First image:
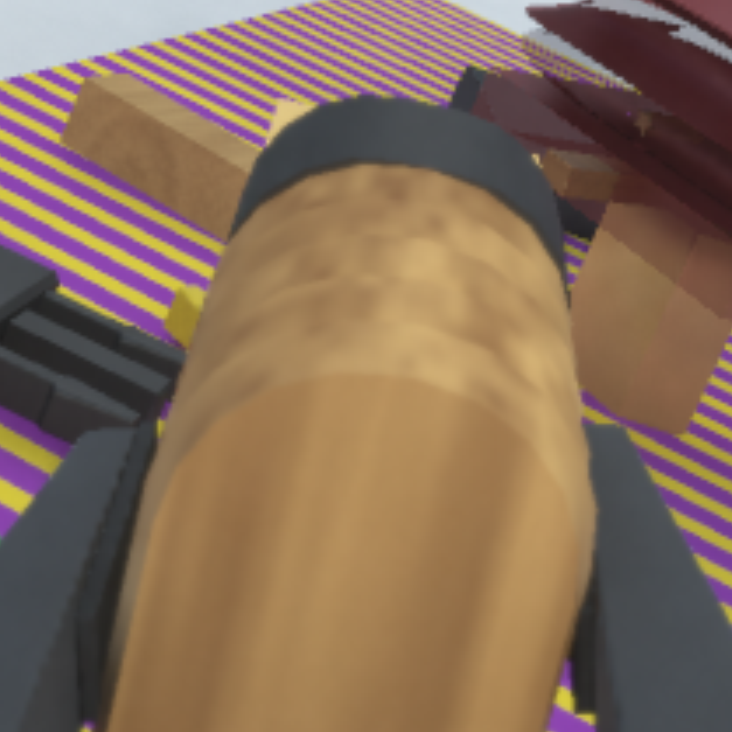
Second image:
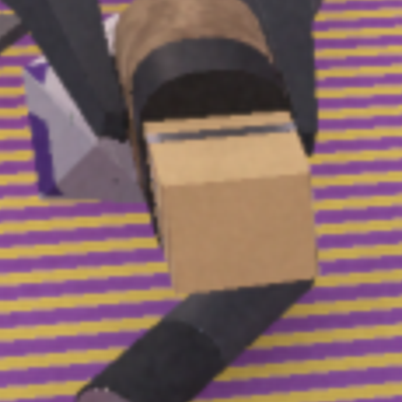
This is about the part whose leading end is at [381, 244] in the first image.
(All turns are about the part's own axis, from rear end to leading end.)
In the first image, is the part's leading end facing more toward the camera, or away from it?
Away
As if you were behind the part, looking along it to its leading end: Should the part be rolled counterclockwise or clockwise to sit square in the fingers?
Counterclockwise
